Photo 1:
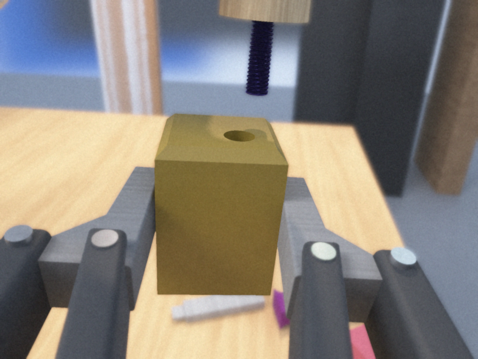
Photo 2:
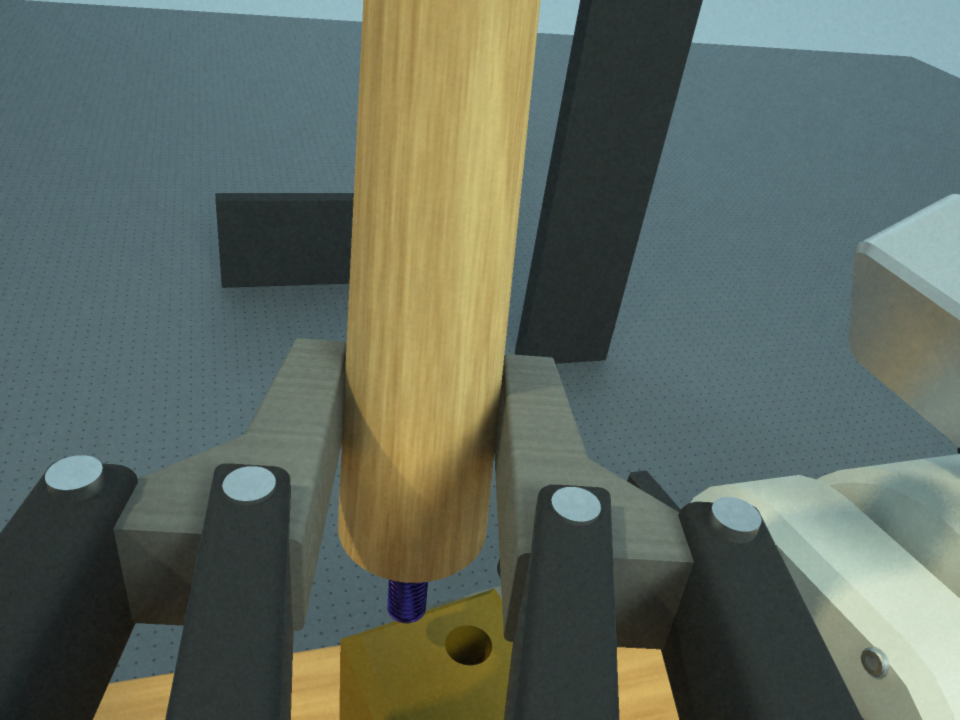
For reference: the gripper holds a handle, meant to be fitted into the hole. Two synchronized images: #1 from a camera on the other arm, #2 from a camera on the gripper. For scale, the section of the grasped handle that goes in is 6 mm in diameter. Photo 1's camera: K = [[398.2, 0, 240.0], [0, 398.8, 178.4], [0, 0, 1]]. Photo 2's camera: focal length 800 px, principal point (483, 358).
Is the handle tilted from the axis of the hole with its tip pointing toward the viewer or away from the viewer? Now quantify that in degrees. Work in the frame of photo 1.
0 degrees

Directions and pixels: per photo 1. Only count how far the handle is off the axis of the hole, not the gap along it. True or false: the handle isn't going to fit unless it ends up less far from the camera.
True
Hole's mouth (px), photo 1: (239, 135)
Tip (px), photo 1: (256, 93)
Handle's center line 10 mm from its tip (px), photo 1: (260, 51)
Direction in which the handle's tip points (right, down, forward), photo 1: [-0.08, 0.90, 0.44]
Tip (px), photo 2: (406, 608)
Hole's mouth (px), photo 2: (468, 644)
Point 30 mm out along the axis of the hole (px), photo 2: (489, 505)
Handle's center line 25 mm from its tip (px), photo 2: (415, 484)
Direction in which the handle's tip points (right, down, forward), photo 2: [-0.10, 0.83, 0.54]
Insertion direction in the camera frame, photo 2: [-0.11, 0.83, 0.54]
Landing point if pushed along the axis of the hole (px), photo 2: (403, 642)
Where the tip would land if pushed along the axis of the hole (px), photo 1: (253, 124)
